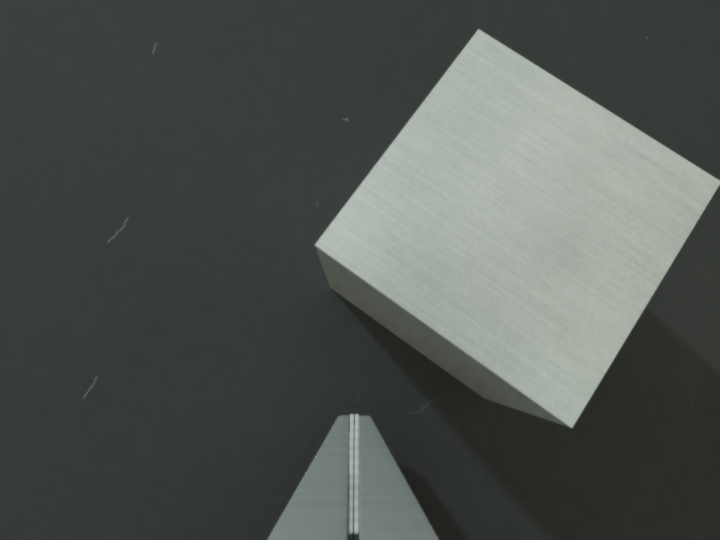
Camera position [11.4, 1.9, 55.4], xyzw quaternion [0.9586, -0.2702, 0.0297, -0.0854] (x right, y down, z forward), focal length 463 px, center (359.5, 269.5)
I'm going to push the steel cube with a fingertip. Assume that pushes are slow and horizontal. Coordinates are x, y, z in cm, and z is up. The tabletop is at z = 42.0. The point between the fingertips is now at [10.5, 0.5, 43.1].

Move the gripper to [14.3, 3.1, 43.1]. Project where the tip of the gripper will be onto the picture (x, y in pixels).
[422, 260]

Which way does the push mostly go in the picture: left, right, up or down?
up

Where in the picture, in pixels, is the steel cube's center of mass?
[481, 246]

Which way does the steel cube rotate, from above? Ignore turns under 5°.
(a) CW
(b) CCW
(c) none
a
